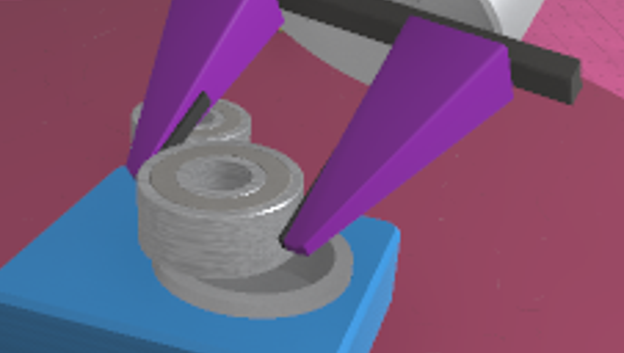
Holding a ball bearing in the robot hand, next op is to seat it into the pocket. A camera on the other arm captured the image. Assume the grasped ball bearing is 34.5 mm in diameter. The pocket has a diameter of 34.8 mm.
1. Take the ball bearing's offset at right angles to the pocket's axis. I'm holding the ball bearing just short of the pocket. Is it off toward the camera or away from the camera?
It's off away from the camera.
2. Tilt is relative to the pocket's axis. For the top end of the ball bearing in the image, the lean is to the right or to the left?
left
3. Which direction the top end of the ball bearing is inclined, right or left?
It is inclined to the left.
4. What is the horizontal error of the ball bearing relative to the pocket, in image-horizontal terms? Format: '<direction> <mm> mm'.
left 7.3 mm
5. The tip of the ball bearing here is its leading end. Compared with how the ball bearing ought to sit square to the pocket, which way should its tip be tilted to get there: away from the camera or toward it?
Toward it
